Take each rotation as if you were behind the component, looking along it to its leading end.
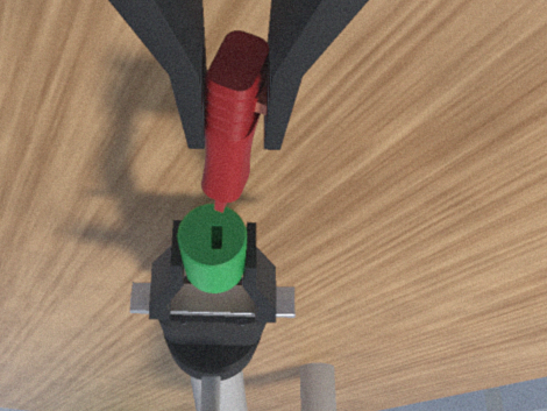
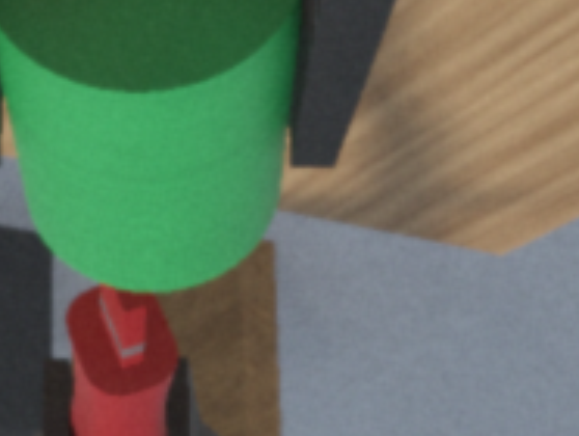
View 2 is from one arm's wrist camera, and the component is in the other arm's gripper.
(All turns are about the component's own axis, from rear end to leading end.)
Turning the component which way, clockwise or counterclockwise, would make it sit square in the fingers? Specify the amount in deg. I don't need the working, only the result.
counterclockwise, 20.9°

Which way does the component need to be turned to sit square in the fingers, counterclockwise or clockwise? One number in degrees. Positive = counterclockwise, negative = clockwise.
20.9
